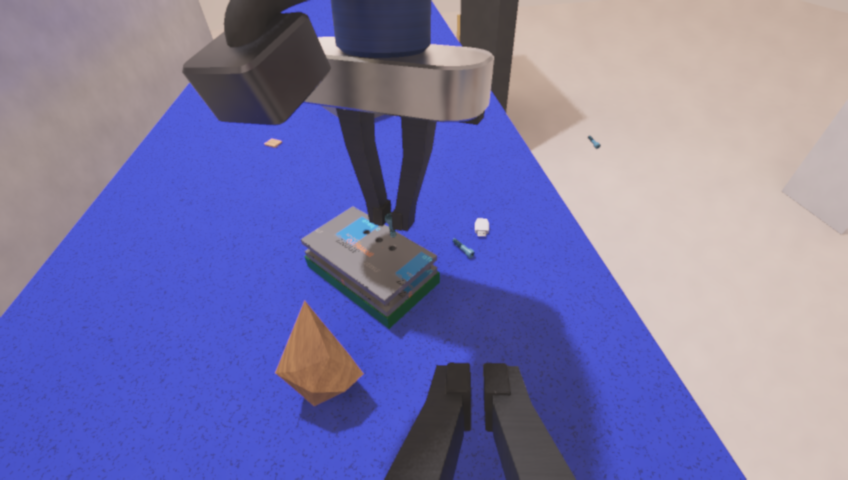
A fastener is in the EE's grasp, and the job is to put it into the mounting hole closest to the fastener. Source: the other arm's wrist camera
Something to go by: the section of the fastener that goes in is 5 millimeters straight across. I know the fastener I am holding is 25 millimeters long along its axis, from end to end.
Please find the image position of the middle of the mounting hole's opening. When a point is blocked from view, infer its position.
[392, 247]

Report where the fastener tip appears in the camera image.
[393, 235]

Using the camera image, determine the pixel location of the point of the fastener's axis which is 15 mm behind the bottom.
[391, 224]

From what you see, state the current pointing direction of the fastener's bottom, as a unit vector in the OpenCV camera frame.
[0.03, 0.53, 0.85]

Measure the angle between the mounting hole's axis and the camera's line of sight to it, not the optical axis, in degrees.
46

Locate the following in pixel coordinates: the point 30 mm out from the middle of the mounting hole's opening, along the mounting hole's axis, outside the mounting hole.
[388, 219]

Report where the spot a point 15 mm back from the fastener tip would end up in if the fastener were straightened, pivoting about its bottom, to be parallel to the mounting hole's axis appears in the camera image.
[391, 221]

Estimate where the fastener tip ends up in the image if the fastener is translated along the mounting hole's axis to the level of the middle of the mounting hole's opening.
[394, 244]

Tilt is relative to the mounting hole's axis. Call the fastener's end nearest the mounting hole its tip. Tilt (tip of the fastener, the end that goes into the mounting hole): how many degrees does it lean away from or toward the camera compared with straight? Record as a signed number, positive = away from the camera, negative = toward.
15°

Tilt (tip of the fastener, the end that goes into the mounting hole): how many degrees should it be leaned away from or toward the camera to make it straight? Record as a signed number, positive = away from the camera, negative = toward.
-15°

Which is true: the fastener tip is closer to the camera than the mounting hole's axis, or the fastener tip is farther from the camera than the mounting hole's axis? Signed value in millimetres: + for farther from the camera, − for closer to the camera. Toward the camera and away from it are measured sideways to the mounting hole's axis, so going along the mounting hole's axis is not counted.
+4

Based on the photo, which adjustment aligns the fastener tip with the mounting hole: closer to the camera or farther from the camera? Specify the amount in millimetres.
4 mm closer

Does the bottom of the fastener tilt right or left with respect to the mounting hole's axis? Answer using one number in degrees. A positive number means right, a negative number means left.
+2
